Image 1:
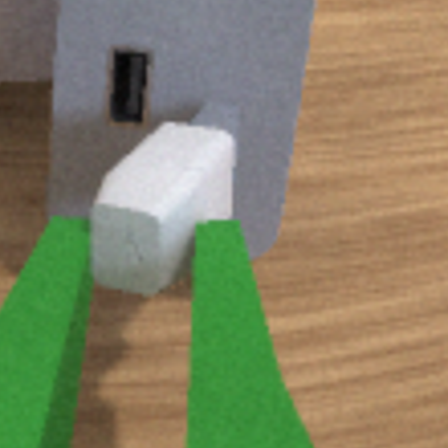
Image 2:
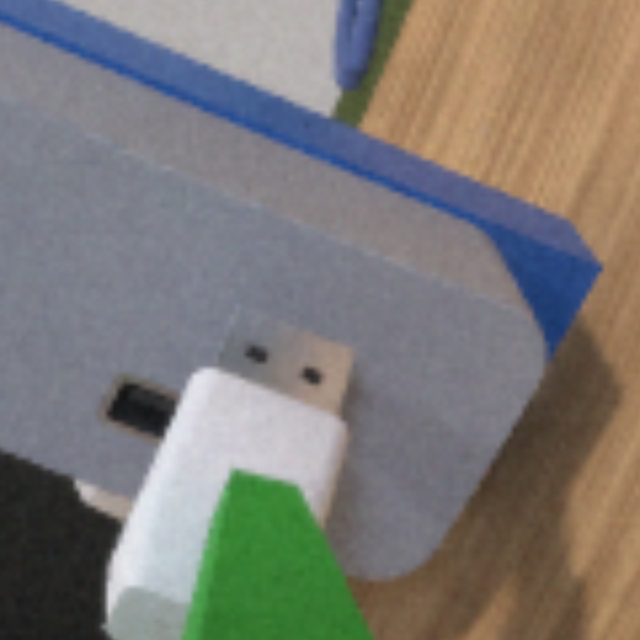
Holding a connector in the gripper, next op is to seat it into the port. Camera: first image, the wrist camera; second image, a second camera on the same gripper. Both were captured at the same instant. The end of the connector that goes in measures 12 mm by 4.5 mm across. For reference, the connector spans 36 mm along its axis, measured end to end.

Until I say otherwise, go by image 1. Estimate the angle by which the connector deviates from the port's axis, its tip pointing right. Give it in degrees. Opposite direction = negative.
18
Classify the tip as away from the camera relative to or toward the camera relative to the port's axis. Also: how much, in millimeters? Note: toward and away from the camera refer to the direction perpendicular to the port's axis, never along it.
away, 6.5 mm
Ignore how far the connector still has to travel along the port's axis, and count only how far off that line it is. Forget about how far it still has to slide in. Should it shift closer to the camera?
Yes
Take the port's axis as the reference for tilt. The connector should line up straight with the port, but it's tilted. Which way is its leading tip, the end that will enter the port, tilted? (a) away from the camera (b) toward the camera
a
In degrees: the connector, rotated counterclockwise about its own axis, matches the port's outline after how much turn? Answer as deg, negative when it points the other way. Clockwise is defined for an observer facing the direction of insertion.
-6
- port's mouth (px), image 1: [128, 87]
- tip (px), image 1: [222, 141]
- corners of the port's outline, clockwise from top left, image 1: [114, 49], [148, 53], [142, 124], [109, 120]
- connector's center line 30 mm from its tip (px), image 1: [144, 230]
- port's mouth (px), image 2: [171, 420]
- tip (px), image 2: [290, 342]
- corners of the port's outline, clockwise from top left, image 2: [123, 379], [238, 423], [218, 460], [104, 416]
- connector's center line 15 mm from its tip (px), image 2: [251, 452]
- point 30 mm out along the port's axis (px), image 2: [164, 609]
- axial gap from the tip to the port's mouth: 2.7 mm
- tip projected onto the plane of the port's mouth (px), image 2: [288, 329]
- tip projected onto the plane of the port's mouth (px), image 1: [222, 131]
